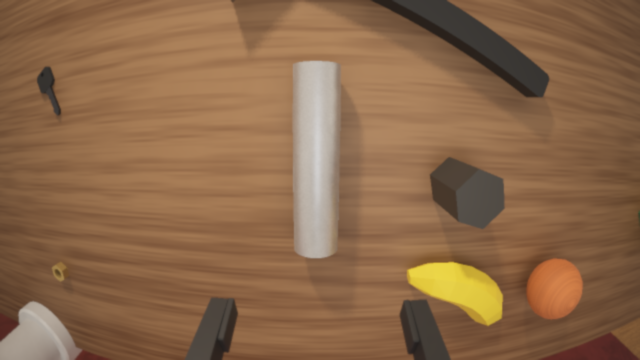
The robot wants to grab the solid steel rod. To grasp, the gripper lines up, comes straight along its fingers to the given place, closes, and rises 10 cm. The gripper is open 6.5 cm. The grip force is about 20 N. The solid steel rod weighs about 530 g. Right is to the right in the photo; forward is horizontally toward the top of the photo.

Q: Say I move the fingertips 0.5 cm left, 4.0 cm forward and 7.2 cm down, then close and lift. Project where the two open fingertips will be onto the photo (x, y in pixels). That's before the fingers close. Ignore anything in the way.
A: (253, 169) and (368, 170)

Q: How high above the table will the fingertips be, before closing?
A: 2.5 cm

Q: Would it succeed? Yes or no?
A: No

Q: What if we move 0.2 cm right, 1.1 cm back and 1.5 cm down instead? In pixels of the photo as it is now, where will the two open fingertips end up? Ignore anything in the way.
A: (250, 304) and (394, 305)

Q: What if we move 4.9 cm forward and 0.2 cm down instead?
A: (224, 184) and (413, 186)

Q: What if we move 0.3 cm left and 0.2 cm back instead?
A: (230, 308) and (394, 311)

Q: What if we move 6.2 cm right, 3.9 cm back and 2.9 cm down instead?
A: (375, 331) and (483, 320)

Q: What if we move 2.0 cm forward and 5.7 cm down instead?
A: (258, 211) and (380, 213)

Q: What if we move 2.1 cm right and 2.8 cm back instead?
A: (292, 357) and (436, 350)
